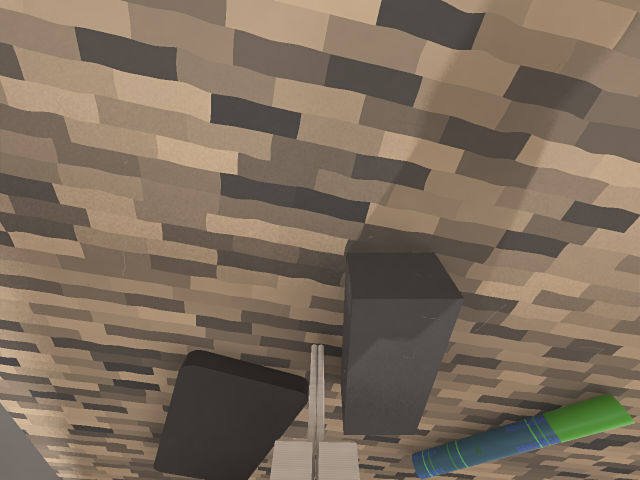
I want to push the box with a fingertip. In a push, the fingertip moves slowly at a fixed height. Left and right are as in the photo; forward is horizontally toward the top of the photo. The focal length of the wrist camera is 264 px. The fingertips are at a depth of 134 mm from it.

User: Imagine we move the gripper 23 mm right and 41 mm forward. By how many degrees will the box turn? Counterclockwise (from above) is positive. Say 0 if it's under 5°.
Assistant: -13

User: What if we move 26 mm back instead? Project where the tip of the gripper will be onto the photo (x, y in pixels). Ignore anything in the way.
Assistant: [317, 382]
